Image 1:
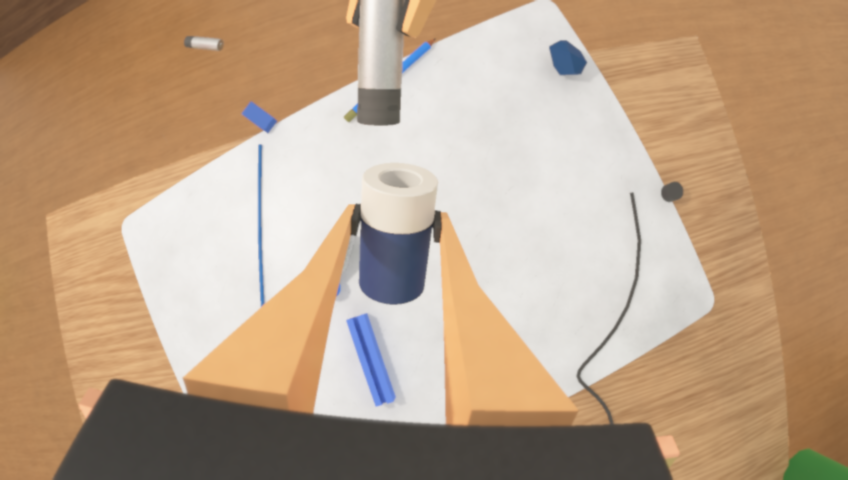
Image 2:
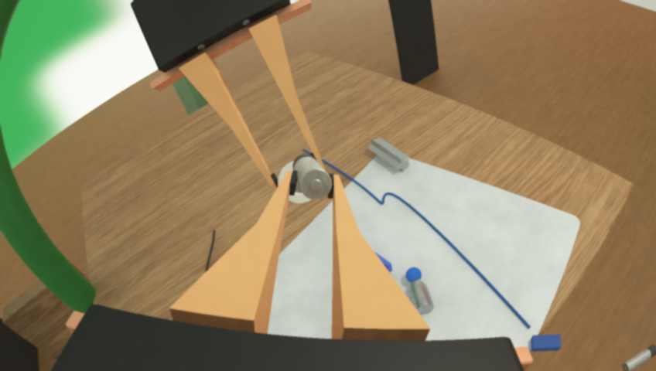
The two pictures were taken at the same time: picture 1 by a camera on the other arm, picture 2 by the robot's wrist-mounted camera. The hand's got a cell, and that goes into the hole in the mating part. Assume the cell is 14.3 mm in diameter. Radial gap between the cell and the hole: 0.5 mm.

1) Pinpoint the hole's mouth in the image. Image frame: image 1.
(400, 177)
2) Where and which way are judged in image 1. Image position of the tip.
(378, 123)
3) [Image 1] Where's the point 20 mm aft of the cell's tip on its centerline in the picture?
(380, 62)
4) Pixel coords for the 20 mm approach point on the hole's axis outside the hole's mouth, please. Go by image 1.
(405, 126)
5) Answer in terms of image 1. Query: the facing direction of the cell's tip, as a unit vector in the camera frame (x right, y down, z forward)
[-0.05, 0.93, 0.37]
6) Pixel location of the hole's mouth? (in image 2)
(299, 182)
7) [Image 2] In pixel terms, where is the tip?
(304, 166)
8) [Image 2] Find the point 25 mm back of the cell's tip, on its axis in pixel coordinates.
(309, 174)
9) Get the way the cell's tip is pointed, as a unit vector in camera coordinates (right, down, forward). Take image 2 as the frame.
[-0.15, -0.21, 0.97]
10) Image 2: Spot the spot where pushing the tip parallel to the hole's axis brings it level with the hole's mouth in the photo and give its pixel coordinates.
(305, 165)
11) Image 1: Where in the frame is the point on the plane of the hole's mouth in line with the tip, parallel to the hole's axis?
(374, 184)
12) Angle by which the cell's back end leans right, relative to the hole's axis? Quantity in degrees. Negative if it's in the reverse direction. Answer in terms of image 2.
+7.5
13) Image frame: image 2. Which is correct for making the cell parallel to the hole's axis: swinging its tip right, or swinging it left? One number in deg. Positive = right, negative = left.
+7.5
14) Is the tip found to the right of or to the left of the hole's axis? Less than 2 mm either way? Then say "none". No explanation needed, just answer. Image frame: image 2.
Right
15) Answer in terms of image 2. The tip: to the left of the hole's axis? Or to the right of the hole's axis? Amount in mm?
4.3 mm right
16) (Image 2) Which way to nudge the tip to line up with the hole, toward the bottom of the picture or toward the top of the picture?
Down
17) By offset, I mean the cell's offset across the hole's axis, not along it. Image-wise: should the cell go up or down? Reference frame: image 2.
Down
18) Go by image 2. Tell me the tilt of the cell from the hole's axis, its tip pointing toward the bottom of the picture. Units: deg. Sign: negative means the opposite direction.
-8.1
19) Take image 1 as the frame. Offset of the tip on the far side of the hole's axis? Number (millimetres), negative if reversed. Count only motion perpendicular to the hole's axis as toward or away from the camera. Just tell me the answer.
-7.3
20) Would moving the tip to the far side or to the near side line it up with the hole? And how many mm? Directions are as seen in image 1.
7.3 mm to the far side
